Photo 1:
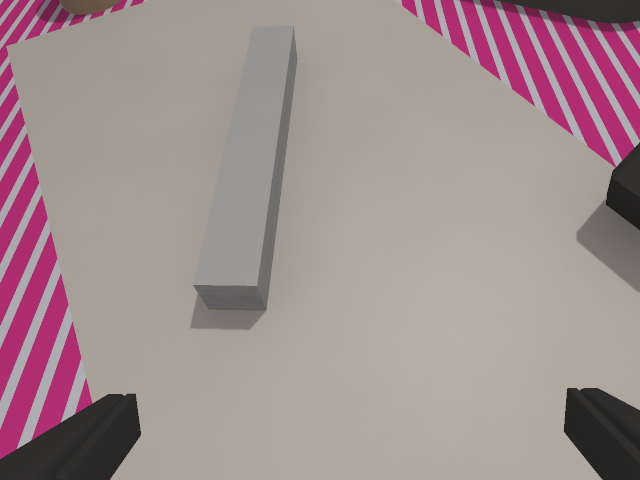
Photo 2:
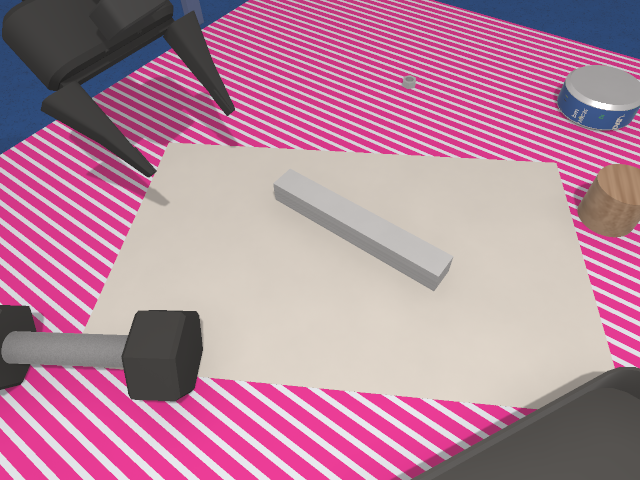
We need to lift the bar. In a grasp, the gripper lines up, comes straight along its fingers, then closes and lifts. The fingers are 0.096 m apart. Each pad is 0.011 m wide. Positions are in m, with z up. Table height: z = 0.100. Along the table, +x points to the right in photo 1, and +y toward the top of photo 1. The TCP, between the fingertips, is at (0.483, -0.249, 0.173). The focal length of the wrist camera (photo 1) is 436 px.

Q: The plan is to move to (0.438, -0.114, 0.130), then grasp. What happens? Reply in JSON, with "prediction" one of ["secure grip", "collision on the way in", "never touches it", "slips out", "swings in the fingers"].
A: {"prediction": "never touches it"}
